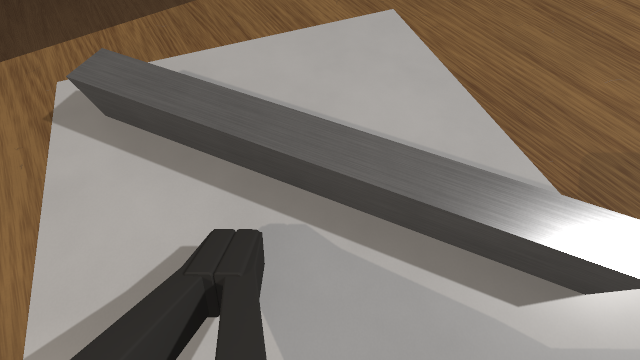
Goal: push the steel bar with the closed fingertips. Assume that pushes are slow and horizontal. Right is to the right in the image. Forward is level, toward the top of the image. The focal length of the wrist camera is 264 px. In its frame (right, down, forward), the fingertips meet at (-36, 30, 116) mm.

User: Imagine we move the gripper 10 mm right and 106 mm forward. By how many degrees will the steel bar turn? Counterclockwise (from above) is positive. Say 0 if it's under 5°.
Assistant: -26

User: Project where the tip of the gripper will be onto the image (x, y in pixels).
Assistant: (279, 80)

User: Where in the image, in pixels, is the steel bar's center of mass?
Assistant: (315, 156)

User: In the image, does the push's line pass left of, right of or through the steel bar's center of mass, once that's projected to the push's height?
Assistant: Left of it
